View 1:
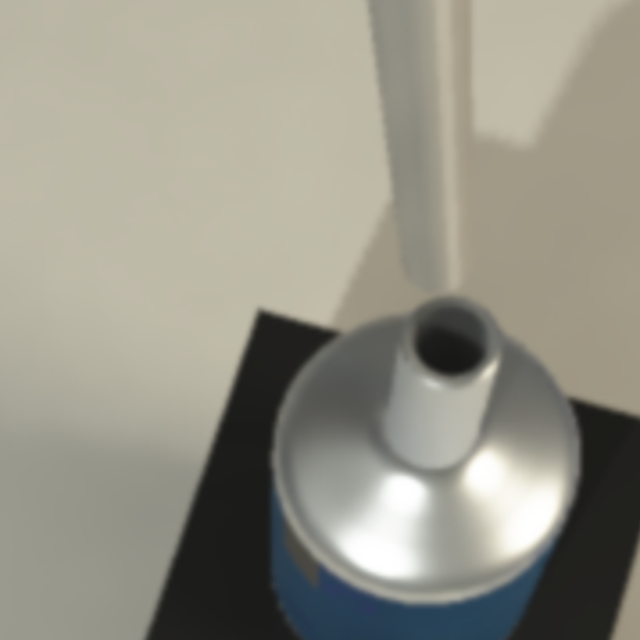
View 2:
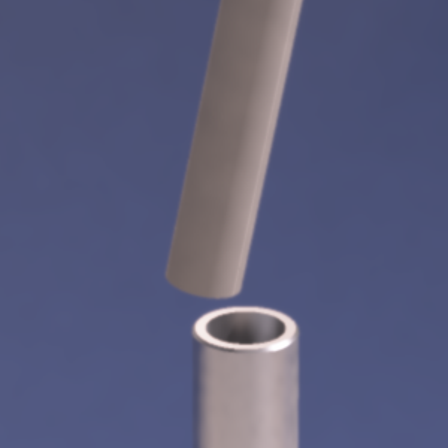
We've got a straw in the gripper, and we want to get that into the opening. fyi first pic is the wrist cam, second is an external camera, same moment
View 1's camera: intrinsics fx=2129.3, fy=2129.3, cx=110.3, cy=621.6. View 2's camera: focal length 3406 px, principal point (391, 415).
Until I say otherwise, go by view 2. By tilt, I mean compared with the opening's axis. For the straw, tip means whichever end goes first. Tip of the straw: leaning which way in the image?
Left
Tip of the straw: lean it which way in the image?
Right
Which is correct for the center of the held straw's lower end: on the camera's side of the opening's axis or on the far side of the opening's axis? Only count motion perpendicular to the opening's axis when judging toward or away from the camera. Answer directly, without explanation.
camera's side
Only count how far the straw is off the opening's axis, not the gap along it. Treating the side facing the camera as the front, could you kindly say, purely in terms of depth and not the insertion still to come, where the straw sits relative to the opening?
In front of it
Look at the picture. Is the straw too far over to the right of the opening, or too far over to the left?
left
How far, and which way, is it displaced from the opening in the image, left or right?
5.1 mm left
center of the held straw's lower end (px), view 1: (437, 258)
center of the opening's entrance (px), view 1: (451, 341)
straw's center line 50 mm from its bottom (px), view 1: (428, 125)
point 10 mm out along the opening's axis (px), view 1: (458, 309)
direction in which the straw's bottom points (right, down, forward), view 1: [0.17, 0.11, 0.98]
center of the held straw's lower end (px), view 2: (203, 281)
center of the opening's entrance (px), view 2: (245, 327)
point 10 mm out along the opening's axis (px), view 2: (246, 251)
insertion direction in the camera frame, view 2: [-0.02, 0.90, 0.44]
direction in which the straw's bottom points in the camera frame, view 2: [-0.21, 0.88, 0.42]
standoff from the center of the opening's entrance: 8.7 mm
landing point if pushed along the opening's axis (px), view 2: (203, 348)
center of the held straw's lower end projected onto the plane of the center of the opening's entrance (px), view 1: (431, 287)
